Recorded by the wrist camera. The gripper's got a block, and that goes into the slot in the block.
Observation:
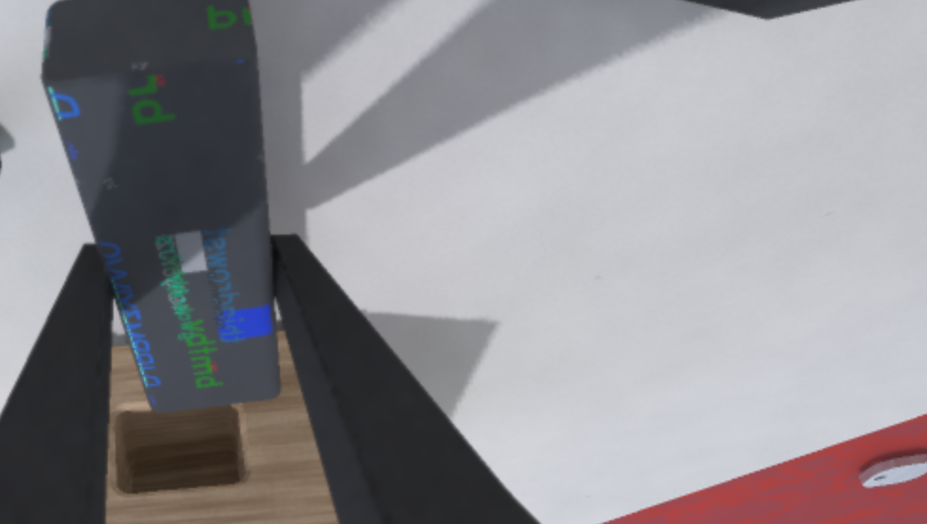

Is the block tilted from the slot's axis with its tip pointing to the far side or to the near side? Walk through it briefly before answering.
Tip at x=212, y=368
50 mm back along its center line: x=168, y=139
If it were straight, that would be at x=200, y=157
The difference has a component of 22.3 px to the far side
At about 5.94 px/mm, that's 22.3 / 5.94 = 3.8 mm
Its rear end leans asin(3.8 / 50) = 4° that way, so its tip points to the near side
Final answer: near side
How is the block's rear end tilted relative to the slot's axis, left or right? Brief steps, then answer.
Tip at x=212, y=368
50 mm back along its center line: x=168, y=139
If it were straight, that would be at x=200, y=157
The difference has a component of 30.3 px left
At about 8.25 px/mm, that's 30.3 / 8.25 = 3.7 mm
Its rear end leans asin(3.7 / 50) = 4° that way, so its tip points right
Final answer: left
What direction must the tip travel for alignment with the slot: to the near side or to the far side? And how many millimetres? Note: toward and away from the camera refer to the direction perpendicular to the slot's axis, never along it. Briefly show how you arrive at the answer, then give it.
Tip at x=212, y=368, slot at x=178, y=443
Gap along the axis ≈ 12.6 mm
Pushed straight in, it lands at x=214, y=402
Its miss has a component of 37.4 px to the far side
Scale that way ≈ 4.84 px/mm
Offset = 37.4 / 4.84 = 7.7 mm
Final answer: near side, 7.7 mm
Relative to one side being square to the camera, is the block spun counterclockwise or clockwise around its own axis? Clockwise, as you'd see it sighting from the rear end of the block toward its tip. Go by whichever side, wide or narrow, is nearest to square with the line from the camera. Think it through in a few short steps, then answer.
Across its tip, its midline runs from x=151, y=375 to x=274, y=360
Square to the camera, that would run from x=151, y=380 to x=273, y=356
So it's rolled about 5° clockwise
Final answer: clockwise
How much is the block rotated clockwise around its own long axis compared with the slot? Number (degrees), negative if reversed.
1
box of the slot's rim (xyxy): [113, 397, 246, 492]
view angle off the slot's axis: 25°
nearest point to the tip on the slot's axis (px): x=173, y=412
